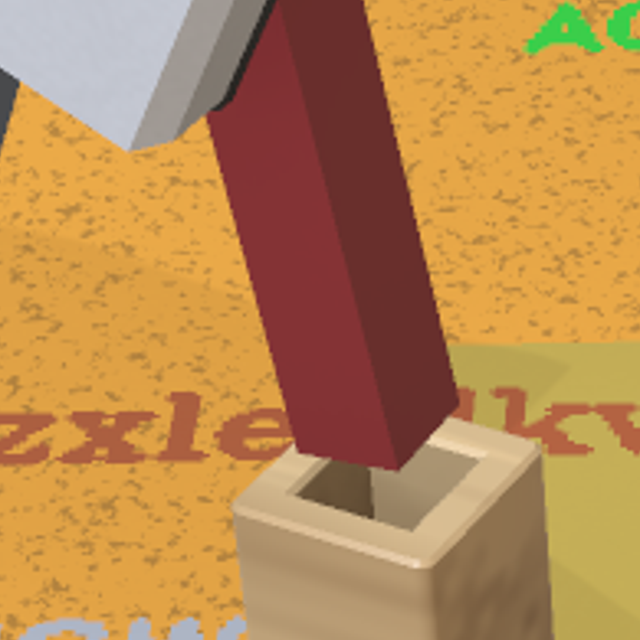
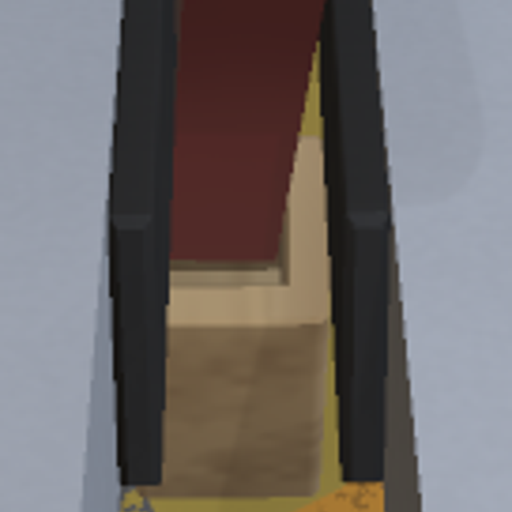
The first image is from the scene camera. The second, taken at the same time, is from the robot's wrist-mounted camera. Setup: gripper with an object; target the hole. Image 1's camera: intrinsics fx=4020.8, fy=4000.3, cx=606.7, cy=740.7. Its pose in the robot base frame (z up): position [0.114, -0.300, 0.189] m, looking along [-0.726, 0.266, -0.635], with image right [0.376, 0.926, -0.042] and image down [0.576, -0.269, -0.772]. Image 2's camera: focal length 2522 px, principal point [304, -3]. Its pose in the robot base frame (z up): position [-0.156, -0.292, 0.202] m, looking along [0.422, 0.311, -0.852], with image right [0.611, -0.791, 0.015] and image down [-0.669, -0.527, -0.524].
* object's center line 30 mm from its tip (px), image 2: [240, 42]
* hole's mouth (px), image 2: [222, 226]
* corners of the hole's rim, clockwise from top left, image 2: [161, 172], [282, 171], [284, 281], [160, 282]
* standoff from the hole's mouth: 3.4 mm
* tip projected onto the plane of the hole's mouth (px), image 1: [383, 471]
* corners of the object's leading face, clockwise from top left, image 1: [360, 386], [460, 403], [398, 472], [297, 453]
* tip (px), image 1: [379, 428]
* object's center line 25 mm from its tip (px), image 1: [294, 97]

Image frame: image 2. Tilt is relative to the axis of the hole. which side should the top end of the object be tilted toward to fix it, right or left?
left
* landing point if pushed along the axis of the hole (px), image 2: [221, 230]
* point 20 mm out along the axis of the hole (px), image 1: [362, 213]
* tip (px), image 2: [221, 208]
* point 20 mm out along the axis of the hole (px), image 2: [218, 91]
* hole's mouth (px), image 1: [387, 472]

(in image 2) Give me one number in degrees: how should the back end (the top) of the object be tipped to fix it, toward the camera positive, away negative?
-7°

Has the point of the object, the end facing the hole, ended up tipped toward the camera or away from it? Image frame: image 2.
Away from it
